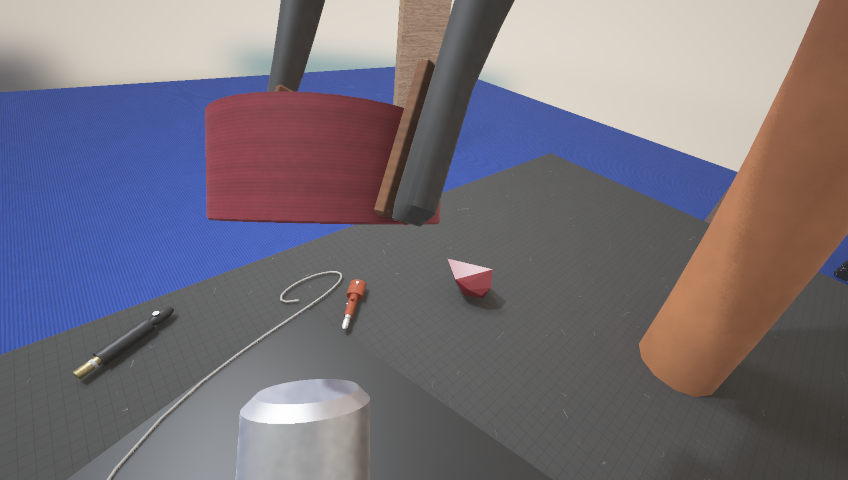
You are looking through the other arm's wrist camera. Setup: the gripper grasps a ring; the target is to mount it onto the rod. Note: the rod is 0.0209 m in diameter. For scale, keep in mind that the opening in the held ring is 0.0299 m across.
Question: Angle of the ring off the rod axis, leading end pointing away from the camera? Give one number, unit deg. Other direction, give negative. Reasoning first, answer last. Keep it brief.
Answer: If it were straight, the ring would be seen about 102° from end-on
It's seen about 89° from end-on
Its back end leans 102 - 89 = 13° closer to the camera, so its leading end points farther from the camera
So: 13
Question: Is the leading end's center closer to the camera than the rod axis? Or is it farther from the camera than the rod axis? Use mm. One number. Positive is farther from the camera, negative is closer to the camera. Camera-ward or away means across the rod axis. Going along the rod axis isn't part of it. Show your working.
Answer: Leading end at (332, 221), rod at (308, 389)
Gap along the axis ≈ 28.8 mm
Pushed straight on, it lands at (328, 395)
Its miss has a component of 7.3 px closer to the camera
Scale that way ≈ 1.49 px/mm
Offset = 7.3 / 1.49 = 4.9 mm
So: -4.9
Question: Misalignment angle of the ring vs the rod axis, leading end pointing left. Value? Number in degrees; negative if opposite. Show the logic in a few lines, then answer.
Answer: Leading end at (332, 221)
10 mm back along its center line: (332, 163)
If it were straight, that would be at (333, 167)
The difference has a component of 1.4 px left
At about 5.86 px/mm, that's 1.4 / 5.86 = 0.2 mm
Its back end leans asin(0.2 / 10) = 1° that way, so its leading end points right
So: -1
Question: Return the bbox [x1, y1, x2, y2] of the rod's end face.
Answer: [254, 378, 358, 404]
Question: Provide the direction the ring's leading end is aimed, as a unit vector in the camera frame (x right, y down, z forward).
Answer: [-0.02, 1.00, 0.06]
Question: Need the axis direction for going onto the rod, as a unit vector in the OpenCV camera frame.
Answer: [0.02, 0.99, -0.17]
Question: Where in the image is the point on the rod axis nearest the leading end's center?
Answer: (314, 226)
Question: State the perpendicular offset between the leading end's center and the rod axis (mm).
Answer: 5.8
